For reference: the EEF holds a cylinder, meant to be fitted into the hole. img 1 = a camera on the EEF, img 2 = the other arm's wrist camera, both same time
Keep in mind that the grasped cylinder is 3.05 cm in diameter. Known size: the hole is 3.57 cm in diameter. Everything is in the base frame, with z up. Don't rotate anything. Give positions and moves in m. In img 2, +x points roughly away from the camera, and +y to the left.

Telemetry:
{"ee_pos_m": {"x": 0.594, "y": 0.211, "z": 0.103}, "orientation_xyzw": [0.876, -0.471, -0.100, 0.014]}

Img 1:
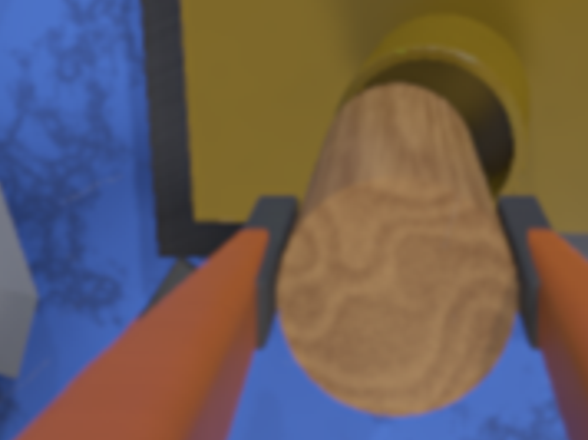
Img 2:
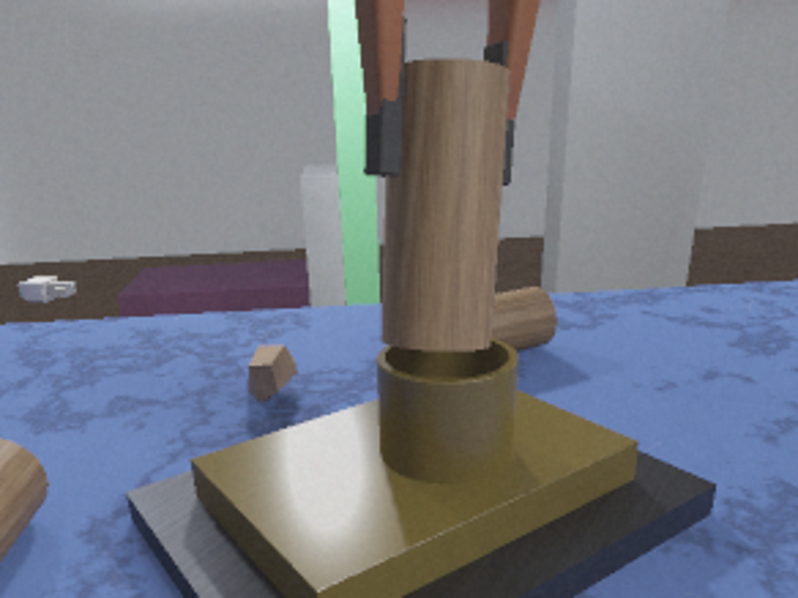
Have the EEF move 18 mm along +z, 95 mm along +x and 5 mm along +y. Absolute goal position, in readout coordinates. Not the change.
{"x": 0.689, "y": 0.216, "z": 0.121}

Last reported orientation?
[0.876, -0.471, -0.100, 0.014]
